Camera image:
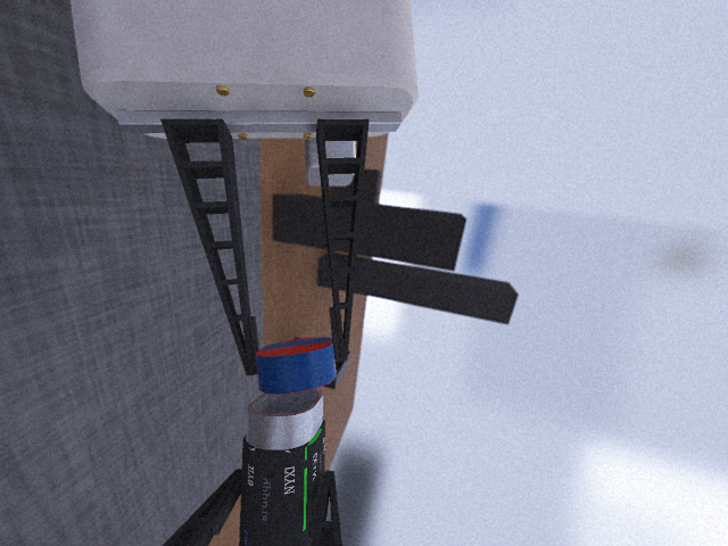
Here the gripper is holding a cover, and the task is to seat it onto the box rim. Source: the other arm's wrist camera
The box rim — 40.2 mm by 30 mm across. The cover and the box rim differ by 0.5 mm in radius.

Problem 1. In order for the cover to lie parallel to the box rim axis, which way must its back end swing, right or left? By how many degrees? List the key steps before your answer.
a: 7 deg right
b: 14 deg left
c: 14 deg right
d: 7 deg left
Leading end at (299, 377)
10 mm back along its center line: (297, 356)
If it were straight, that would be at (300, 356)
The difference has a component of 2.5 px left
At about 2.05 px/mm, that's 2.5 / 2.05 = 1.2 mm
Its back end leans asin(1.2 / 10) = 7° that way, so its leading end points right
Final answer: a

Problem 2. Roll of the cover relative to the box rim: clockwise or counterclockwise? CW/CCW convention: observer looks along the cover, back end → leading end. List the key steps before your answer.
Across its leading end, its midline runs from (262, 382) to (335, 371)
Matched to the box rim, that would run from (265, 379) to (335, 374)
So it's rolled about 14° counterclockwise
Final answer: counterclockwise

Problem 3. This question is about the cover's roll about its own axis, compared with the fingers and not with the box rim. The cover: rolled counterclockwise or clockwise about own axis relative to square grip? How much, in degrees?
clockwise, 3 deg

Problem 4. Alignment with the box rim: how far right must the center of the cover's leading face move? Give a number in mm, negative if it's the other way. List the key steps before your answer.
Leading end at (299, 377), box rim at (287, 399)
Gap along the axis ≈ 8.5 mm
Pushed straight on, it lands at (299, 394)
Its miss has a component of 11.5 px right
Scale that way ≈ 2.12 px/mm
Offset = 11.5 / 2.12 = 5.4 mm
Final answer: -5.4

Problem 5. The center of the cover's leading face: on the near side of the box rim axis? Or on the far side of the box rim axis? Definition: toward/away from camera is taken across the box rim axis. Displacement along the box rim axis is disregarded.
far side

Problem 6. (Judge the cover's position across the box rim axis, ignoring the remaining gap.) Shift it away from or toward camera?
Toward

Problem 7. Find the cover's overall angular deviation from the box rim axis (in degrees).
7 deg

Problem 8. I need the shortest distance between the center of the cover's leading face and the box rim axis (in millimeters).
7.4 mm
